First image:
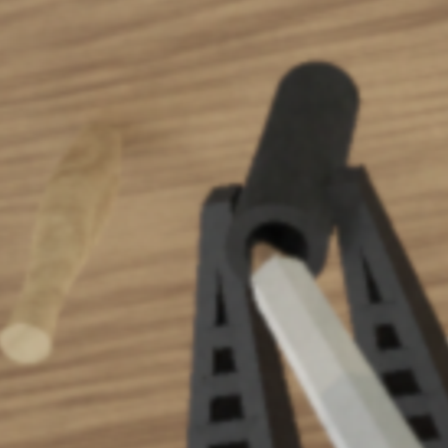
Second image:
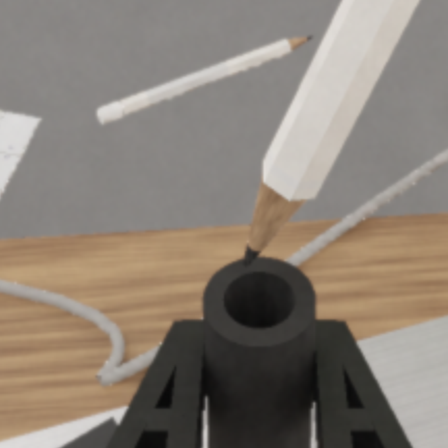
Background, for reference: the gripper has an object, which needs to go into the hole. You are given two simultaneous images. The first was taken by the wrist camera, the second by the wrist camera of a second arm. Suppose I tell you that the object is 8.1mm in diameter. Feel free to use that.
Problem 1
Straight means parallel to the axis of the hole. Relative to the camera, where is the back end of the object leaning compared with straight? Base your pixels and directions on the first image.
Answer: Toward the camera
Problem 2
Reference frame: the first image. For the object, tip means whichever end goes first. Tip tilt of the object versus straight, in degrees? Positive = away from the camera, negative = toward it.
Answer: +13°
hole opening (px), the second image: [259, 299]
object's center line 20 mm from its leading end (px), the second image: [302, 152]
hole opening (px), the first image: [276, 249]
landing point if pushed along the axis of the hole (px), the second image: [245, 280]
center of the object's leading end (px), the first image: [256, 242]
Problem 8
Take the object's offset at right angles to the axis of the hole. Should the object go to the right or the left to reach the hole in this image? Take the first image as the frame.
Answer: The right
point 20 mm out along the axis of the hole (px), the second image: [259, 184]
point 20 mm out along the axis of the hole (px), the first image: [256, 323]
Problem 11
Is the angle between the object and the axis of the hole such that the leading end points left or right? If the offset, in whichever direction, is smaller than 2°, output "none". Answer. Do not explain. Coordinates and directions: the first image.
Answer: left
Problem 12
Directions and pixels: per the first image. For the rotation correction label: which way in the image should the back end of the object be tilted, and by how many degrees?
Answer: Left, 18°
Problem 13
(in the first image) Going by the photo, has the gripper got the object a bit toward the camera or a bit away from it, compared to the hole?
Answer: A bit toward the camera, 2.0 mm.
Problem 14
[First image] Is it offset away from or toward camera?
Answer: Toward
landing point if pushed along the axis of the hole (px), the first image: [258, 232]
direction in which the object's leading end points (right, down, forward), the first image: [-0.36, -0.21, 0.91]
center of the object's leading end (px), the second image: [245, 265]
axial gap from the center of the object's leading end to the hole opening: 2.9 mm
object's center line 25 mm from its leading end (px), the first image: [296, 310]
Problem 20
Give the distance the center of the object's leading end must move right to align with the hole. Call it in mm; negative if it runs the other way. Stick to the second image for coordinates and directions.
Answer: 1.9
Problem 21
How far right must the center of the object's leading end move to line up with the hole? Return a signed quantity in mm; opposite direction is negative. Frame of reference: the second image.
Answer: 1.9
